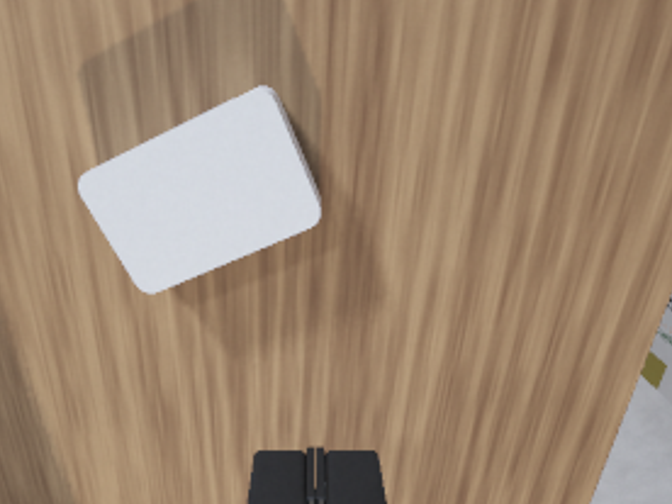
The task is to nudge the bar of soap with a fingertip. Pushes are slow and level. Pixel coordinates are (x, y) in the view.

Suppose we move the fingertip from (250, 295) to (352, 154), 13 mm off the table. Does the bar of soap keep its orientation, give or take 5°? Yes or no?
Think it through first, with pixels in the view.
In the view, it goes mostly up.
The center of mass is at (205, 193).
The push's line passes right of the center of mass.
Pushing up, right of the center of mass, turns it counterclockwise.
Answer: No
